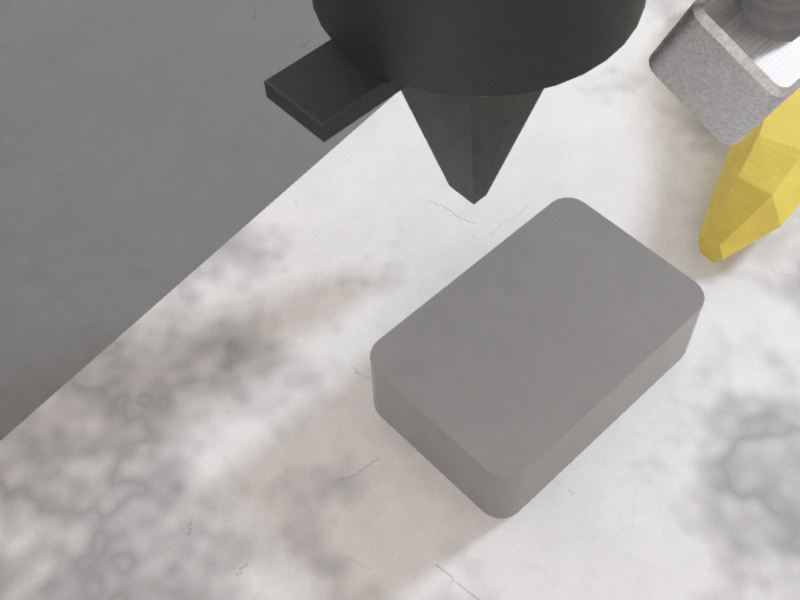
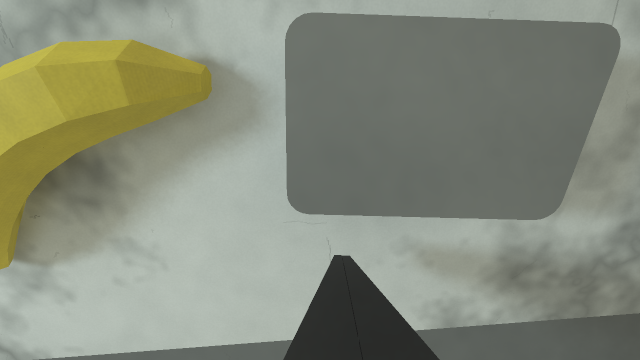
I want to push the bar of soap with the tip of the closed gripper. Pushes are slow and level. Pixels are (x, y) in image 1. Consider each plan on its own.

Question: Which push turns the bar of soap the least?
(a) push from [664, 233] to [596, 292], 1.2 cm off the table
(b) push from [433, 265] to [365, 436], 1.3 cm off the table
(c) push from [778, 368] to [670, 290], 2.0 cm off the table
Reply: (a)
